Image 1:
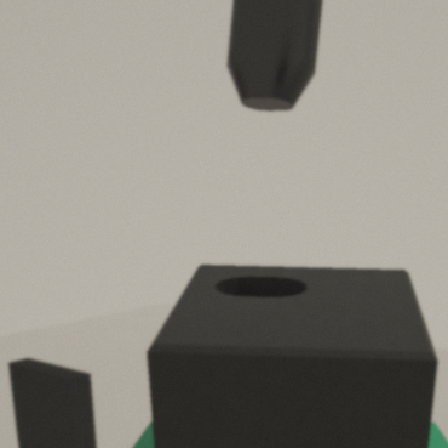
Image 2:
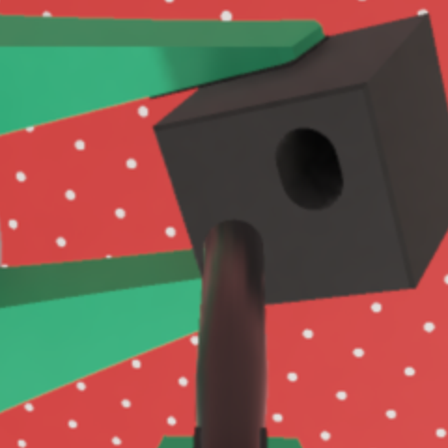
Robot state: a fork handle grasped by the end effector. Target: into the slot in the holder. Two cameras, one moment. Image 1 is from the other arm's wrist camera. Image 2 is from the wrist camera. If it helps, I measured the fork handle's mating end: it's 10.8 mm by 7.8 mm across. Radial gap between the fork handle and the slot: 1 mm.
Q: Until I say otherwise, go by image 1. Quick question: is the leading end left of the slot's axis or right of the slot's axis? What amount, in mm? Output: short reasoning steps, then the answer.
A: Leading end at (267,105), slot at (261,286)
Gap along the axis ≈ 23.1 mm
Pushed straight in, it lands at (267,294)
Its miss has a component of 6.2 px right
Scale that way ≈ 7.38 px/mm
Offset = 6.2 / 7.38 = 0.8 mm
Final answer: 0.8 mm right
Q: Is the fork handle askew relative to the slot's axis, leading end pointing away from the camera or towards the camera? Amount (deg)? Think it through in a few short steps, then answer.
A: If it were straight, the fork handle would be seen about 86° from end-on
It's seen about 106° from end-on
Its back end leans 106 - 86 = 20° away from the camera, so its leading end points towards the camera
Final answer: 20° towards
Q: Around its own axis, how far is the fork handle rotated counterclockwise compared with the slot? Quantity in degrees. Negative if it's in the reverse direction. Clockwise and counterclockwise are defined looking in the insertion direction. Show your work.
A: Across its leading end, its midline runs from (242,105) to (292,104)
Matched to the slot, that would run from (240,102) to (294,107)
So it's rolled about 19° clockwise
Final answer: -19
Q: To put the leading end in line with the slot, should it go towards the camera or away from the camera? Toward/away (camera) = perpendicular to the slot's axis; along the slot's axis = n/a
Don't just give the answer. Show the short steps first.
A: Image 1: leading end at (267,105), slot at (261,286)
Image 2: leading end at (233,245), slot at (309,169)
Let g be the gap along the axis, d the offset away from image 1's camera, and s the offset to the right in image 1
s ≈ 0.8 mm
In image 1 it looks 21.2 mm out along the axis: 0.96 g + 0.28 d = 21.2
In image 2 it looks 13.9 mm out along the axis: 0.47 g - 0.75 d + 0.46 s = 13.9
Solving: g = 23.1 mm, d = -3.6 mm
Final answer: away
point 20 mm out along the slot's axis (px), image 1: (260,130)
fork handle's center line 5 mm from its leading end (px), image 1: (271,60)
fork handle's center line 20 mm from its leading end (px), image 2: (232,315)
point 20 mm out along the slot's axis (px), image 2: (262,224)
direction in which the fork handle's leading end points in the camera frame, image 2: [0.04, -0.56, 0.83]
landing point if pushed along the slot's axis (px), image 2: (290,180)
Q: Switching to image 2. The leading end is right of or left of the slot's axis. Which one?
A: left
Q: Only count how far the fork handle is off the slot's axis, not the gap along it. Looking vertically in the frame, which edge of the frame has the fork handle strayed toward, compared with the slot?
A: The bottom edge
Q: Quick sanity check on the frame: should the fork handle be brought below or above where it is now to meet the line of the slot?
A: Above
